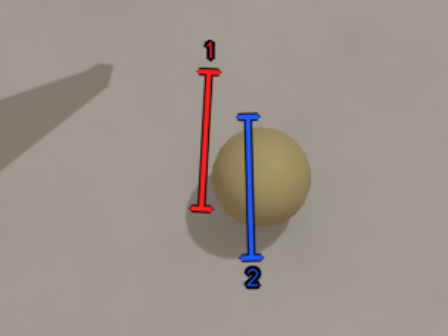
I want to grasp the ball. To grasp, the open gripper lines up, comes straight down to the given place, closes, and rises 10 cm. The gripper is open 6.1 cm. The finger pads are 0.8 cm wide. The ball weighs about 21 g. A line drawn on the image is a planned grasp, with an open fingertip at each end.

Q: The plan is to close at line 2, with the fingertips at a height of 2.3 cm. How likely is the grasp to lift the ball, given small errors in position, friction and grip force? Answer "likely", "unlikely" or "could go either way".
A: likely
